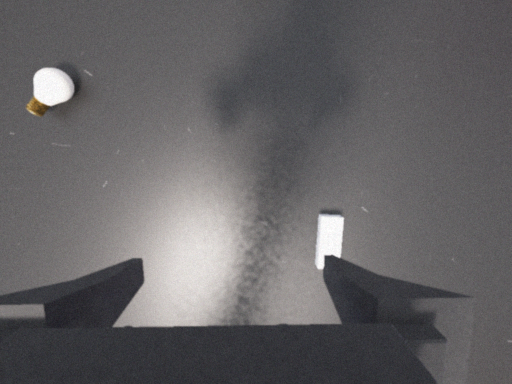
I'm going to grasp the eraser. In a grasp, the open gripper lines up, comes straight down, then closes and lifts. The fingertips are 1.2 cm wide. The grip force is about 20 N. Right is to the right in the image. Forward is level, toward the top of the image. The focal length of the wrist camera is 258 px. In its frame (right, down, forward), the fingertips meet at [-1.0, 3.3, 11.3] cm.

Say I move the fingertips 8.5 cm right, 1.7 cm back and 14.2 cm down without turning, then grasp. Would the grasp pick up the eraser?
Yes.
